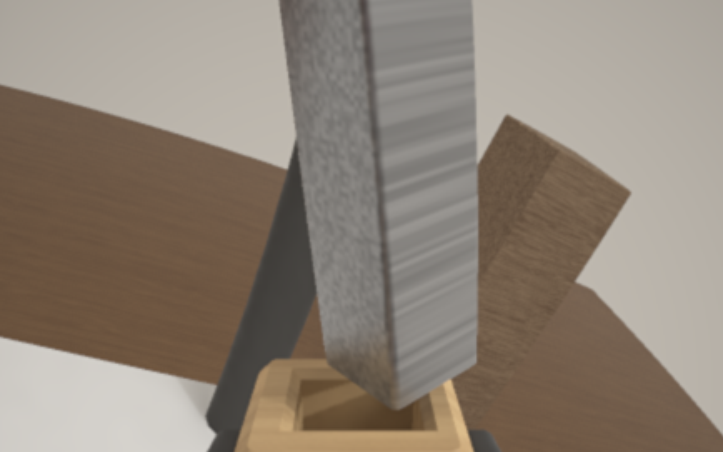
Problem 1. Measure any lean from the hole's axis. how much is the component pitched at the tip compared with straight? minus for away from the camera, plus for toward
-12.5°

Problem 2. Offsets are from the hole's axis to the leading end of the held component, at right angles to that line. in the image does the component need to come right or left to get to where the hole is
left

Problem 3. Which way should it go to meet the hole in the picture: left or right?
Left

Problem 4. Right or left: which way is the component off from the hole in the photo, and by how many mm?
Right, 5.7 mm

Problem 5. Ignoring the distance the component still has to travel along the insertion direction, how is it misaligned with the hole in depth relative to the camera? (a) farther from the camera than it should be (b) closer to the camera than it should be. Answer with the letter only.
a

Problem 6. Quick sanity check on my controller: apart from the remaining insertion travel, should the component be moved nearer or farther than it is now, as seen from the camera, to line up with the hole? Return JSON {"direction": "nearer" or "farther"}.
{"direction": "nearer"}

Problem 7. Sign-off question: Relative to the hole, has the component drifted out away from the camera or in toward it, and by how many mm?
Out away from the camera, 1.3 mm

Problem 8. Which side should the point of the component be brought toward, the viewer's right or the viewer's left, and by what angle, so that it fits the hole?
The viewer's left, 4.6°
